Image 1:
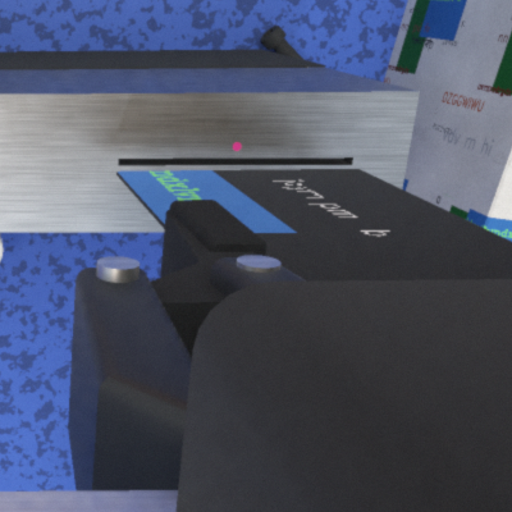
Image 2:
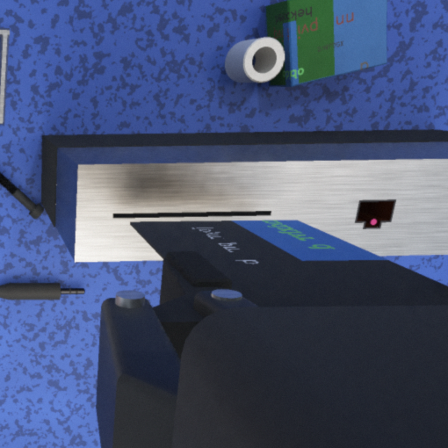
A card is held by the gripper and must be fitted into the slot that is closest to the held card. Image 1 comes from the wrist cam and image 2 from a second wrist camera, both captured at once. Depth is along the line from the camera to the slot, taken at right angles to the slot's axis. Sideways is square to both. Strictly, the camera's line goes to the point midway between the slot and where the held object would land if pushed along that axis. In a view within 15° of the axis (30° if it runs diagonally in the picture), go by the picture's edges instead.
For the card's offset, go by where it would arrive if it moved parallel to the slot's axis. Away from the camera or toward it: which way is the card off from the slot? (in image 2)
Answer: away

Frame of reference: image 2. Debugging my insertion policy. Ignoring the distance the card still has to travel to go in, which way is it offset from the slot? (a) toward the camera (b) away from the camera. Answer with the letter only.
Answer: b

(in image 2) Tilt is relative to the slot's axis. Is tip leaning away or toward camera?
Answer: away
